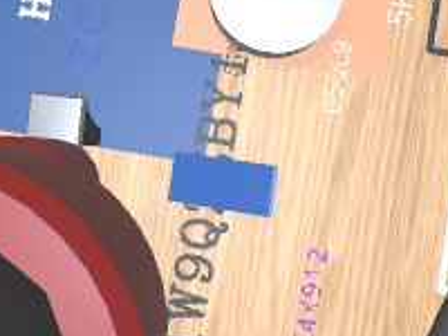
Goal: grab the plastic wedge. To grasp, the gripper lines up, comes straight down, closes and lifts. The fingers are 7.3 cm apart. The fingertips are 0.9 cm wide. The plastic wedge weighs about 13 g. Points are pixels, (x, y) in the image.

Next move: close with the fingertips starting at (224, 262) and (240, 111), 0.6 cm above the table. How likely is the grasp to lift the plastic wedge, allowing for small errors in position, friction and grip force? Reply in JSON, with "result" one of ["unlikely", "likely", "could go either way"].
{"result": "likely"}
